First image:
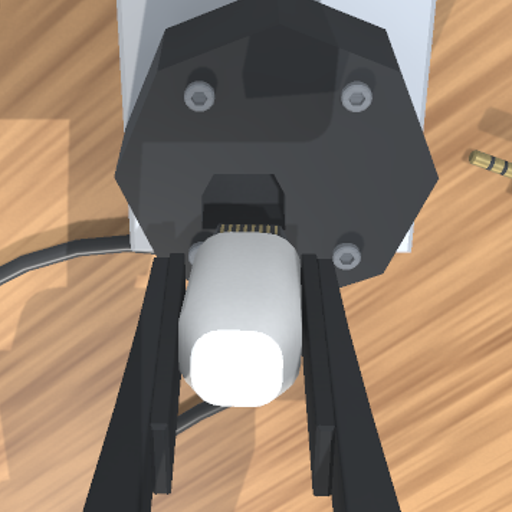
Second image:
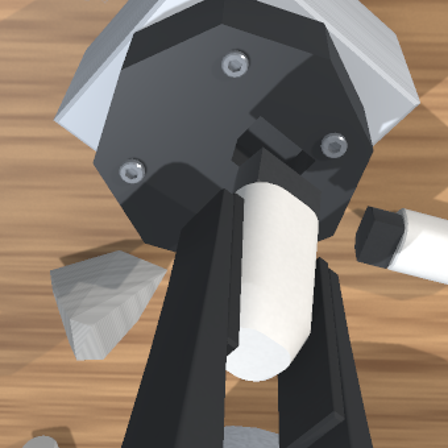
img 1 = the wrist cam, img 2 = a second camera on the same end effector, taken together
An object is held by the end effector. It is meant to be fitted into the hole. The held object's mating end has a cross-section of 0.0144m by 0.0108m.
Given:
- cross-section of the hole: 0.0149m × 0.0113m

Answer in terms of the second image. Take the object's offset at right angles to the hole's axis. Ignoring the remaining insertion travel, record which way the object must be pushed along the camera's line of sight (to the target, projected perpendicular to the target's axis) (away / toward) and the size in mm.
Away, 2 mm
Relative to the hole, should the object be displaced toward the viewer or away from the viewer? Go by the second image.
Away from the viewer
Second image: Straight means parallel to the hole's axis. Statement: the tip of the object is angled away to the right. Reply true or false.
true
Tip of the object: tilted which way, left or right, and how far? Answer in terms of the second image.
6° to the right
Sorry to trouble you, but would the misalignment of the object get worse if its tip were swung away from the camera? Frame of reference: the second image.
No
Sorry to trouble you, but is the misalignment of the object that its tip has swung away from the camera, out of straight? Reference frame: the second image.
No
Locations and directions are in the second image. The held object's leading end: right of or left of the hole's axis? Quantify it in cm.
0.1 cm right
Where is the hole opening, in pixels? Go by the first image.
(243, 202)
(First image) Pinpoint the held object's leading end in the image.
(249, 255)
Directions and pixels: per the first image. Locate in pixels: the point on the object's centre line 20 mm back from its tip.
(243, 306)
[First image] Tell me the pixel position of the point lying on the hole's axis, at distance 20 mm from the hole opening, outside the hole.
(243, 266)
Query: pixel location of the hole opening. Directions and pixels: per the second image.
(269, 157)
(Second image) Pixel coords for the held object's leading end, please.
(272, 184)
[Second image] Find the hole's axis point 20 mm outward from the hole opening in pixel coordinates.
(270, 211)
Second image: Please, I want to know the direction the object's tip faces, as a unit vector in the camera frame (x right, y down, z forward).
[0.12, -0.63, 0.77]
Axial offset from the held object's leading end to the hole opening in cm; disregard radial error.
1.4 cm
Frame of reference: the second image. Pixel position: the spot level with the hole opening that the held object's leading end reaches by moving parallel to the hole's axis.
(272, 148)
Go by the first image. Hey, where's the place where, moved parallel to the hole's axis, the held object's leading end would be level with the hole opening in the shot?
(249, 211)
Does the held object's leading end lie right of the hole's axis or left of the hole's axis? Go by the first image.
right
